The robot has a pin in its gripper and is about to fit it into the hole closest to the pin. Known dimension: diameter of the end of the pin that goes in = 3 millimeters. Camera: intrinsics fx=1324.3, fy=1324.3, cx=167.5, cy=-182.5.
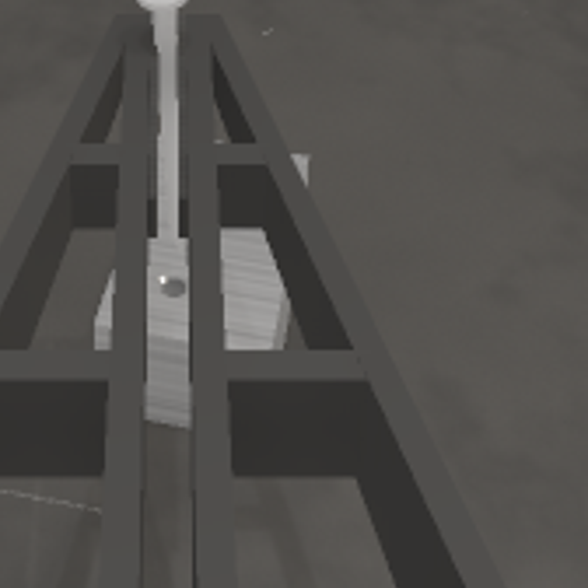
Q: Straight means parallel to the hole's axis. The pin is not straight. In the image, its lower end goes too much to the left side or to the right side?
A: right

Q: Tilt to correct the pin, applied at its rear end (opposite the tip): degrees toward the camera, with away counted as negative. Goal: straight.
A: -3°

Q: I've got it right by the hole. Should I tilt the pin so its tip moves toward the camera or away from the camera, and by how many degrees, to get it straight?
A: Tip toward the camera, 3°

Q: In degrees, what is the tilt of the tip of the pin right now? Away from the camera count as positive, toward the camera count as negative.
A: +3°

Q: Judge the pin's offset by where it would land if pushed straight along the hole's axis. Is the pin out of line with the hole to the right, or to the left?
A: right

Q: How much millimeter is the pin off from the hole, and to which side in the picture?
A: 1 mm to the right

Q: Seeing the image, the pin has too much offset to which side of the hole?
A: The right
